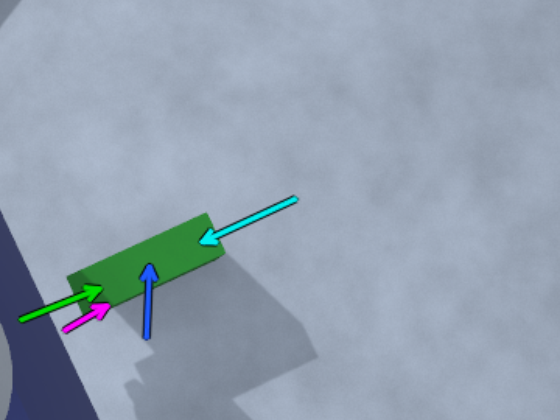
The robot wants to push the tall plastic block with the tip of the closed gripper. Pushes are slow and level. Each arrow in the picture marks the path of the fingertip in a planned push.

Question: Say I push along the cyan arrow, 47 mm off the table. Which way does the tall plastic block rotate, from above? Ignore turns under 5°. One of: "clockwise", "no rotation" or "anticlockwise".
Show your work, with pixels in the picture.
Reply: The push goes from [295, 199] to [202, 241].
In the picture, it goes mostly left.
The center of mass is at [153, 266].
The push's line passes through the center of mass.
Pushing left, through the center of mass, slides it with almost no turn.
Answer: no rotation
